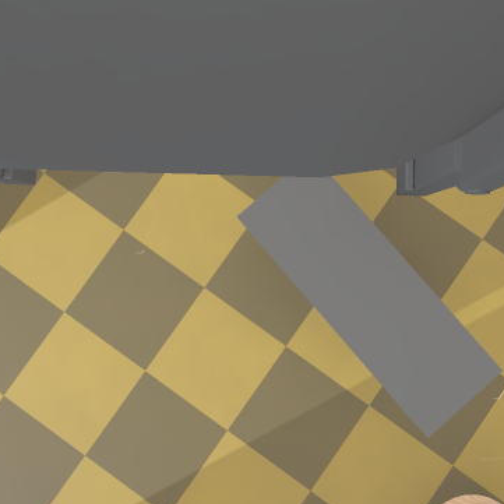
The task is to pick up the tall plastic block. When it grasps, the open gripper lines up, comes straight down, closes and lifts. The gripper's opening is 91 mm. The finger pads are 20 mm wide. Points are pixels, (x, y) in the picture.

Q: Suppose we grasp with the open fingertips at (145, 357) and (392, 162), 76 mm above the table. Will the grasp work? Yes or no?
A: Yes
